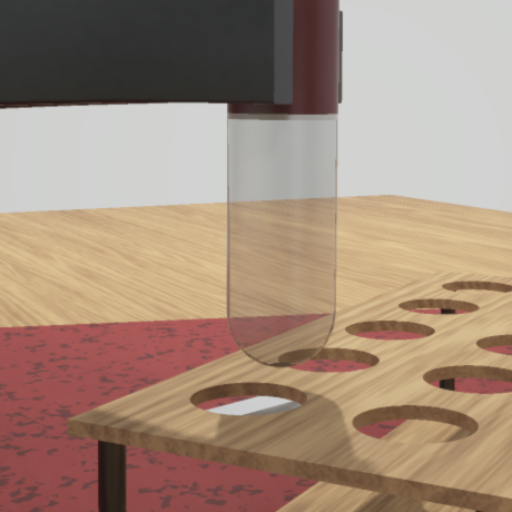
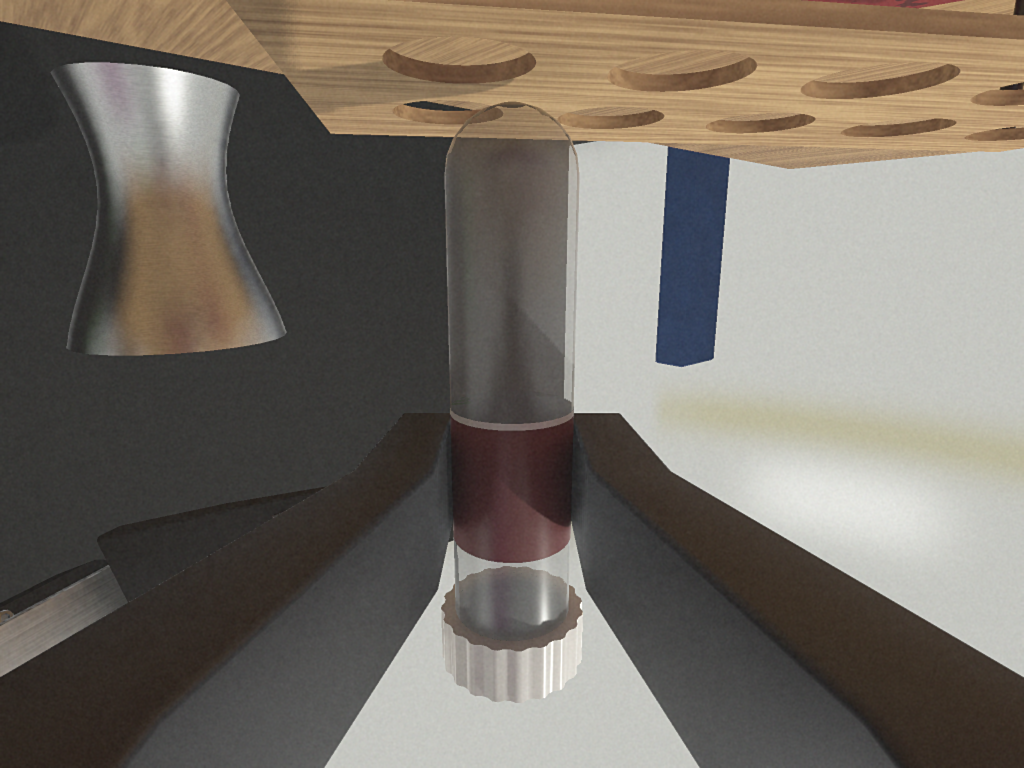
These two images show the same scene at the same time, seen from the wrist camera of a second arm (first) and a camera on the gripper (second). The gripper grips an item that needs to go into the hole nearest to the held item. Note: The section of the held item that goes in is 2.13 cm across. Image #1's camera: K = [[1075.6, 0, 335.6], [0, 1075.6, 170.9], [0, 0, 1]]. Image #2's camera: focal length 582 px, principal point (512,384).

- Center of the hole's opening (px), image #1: (248,397)
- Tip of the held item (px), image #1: (281,365)
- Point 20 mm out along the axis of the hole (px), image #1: (249,293)
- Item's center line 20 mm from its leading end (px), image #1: (281,263)
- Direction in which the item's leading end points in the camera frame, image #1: [-0.01, 1.00, 0.07]
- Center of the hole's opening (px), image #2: (460,63)
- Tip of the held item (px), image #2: (512,104)
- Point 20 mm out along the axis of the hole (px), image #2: (462,206)
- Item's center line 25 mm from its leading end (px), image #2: (512,270)
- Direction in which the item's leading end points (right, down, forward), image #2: [0.00, -0.97, -0.23]
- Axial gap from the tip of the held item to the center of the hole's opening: 4.8 mm
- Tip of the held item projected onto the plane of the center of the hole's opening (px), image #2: (512,70)
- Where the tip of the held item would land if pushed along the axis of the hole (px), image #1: (281,389)

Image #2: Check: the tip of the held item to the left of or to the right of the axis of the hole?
Right

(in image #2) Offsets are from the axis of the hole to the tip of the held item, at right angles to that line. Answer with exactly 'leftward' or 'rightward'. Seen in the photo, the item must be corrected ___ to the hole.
leftward

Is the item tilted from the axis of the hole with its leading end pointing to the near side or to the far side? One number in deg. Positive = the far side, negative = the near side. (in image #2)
0.0

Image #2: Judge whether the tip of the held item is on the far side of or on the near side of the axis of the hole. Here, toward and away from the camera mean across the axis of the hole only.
Far side

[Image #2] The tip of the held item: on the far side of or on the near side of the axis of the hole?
Far side

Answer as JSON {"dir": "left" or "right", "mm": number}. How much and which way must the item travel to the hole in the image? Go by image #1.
{"dir": "left", "mm": 6.2}
